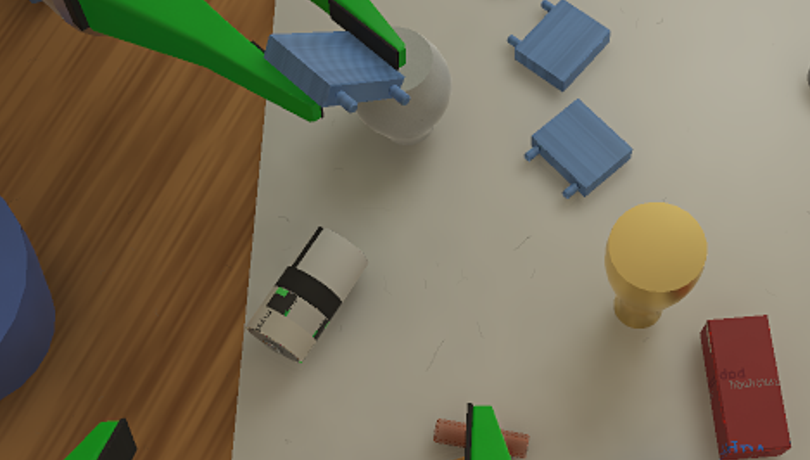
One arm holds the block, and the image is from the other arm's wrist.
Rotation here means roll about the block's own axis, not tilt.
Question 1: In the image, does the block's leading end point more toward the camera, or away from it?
Toward

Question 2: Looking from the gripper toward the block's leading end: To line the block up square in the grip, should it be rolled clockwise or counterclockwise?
Clockwise

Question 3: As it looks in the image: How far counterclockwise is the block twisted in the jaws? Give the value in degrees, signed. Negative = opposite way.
-28

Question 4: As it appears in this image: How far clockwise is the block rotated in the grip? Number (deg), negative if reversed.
+28
